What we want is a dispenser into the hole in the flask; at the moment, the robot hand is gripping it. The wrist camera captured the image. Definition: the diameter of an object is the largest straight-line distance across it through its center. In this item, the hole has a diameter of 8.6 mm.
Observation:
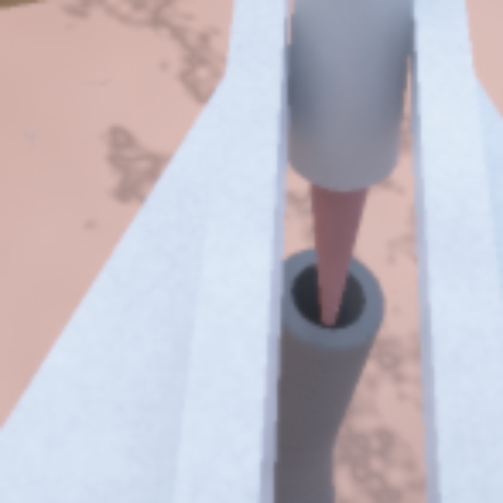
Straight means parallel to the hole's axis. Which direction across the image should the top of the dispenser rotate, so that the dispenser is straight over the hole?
Right
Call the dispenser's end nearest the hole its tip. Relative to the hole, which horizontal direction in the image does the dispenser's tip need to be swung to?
Left
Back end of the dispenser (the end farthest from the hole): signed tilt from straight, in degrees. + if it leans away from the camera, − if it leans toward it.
6.1°
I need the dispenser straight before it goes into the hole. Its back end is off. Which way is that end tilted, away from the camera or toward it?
Away from the camera.
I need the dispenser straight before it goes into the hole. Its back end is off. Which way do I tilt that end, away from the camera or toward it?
Toward the camera.
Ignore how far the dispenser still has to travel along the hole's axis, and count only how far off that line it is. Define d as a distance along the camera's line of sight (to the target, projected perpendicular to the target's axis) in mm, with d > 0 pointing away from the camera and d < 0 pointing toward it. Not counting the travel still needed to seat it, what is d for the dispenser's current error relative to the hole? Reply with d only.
-3
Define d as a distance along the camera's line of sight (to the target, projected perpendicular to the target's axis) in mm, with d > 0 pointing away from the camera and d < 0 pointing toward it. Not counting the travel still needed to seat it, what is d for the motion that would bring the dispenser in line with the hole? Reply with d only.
3
